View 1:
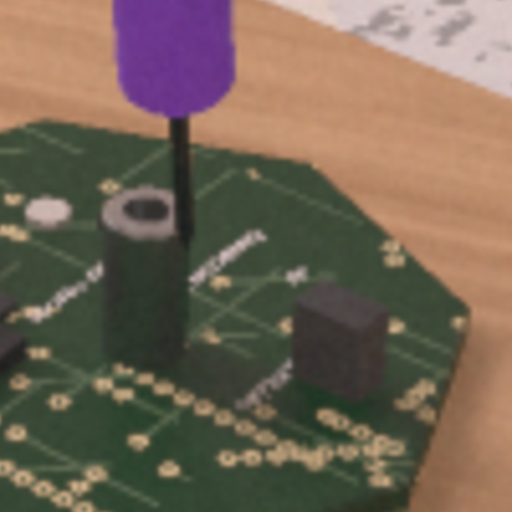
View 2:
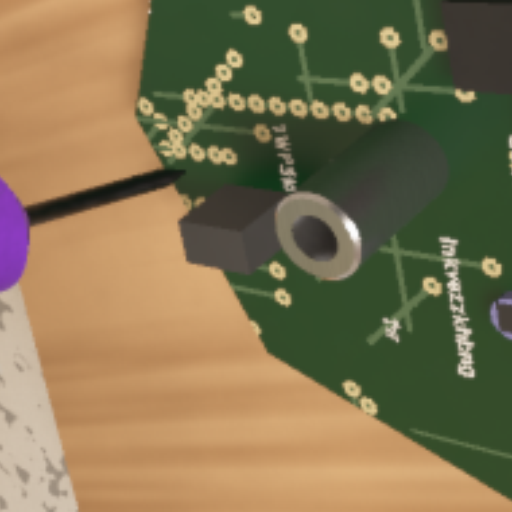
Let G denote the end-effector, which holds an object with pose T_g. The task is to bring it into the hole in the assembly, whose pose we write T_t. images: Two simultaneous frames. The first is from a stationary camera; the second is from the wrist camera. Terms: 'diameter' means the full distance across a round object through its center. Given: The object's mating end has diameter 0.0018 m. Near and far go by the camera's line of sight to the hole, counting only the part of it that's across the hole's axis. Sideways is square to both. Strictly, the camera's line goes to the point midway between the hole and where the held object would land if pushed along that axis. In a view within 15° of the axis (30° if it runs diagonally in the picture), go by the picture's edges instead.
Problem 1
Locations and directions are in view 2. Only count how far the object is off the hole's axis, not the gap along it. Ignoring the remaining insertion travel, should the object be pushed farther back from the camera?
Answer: No.
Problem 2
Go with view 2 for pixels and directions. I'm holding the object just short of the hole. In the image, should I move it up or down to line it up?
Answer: down
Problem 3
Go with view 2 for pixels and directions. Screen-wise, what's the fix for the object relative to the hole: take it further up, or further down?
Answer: Take it further down on the screen.
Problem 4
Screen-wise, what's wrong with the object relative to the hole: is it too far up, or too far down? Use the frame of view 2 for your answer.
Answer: It's too far up on the screen.
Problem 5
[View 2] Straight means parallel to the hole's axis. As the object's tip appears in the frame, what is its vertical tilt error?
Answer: Tip tilted down
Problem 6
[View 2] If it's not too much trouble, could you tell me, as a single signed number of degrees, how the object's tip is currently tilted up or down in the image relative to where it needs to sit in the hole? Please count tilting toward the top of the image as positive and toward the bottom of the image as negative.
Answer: -14°
